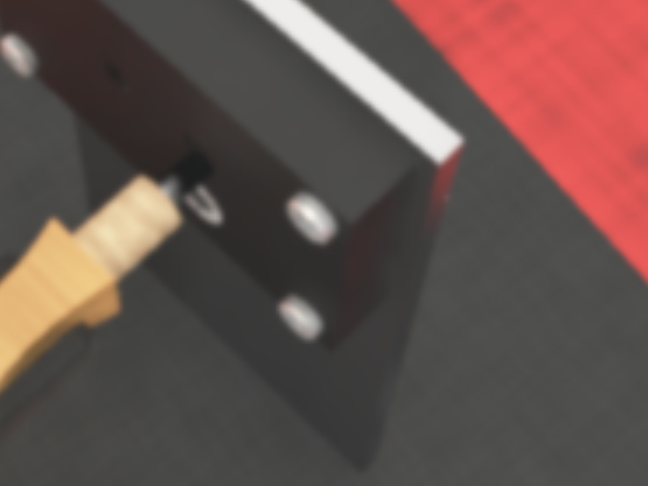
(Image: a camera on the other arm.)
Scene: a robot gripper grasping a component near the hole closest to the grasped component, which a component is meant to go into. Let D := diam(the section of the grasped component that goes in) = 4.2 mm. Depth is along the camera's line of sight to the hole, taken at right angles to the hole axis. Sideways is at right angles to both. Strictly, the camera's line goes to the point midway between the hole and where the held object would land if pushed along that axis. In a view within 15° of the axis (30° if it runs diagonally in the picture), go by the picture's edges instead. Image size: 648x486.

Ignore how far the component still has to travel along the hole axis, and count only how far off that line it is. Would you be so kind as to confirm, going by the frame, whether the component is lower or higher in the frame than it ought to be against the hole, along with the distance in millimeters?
Lower, 1.8 mm
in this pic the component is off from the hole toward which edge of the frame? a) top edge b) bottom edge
b
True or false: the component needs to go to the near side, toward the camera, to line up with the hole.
False
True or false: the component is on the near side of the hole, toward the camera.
True
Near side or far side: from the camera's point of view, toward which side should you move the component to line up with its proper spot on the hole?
Far side
